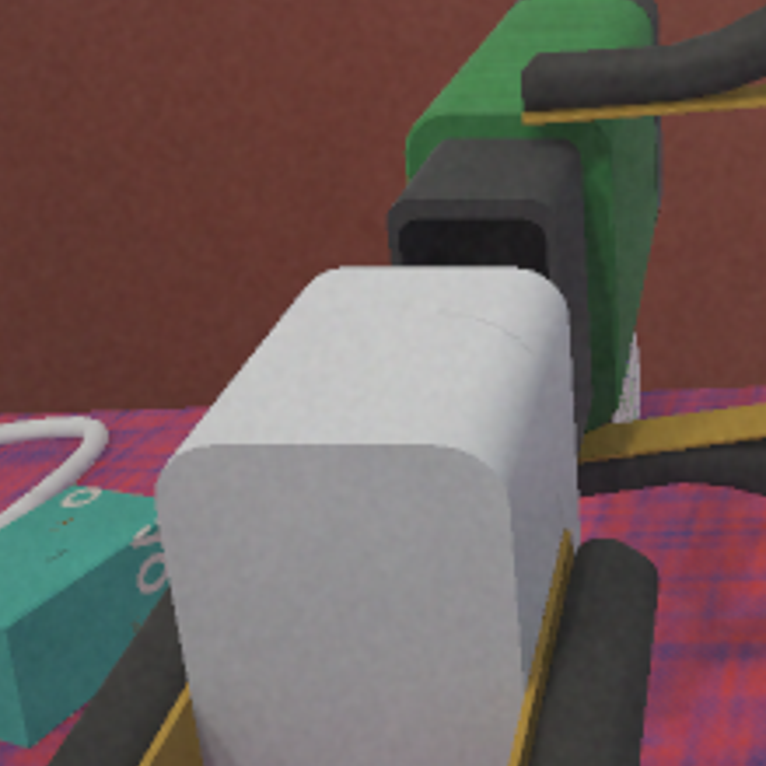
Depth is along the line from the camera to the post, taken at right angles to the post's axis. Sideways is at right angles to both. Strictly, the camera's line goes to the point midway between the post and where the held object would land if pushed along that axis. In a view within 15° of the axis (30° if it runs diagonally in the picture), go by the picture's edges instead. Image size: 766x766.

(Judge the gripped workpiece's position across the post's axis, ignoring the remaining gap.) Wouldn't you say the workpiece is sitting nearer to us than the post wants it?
Yes
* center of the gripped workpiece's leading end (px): x=451, y=492
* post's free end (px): x=482, y=359
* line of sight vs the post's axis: 36°
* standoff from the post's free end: 28.7 mm
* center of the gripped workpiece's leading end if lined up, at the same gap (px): x=397, y=557
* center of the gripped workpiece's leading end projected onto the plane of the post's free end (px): x=524, y=307
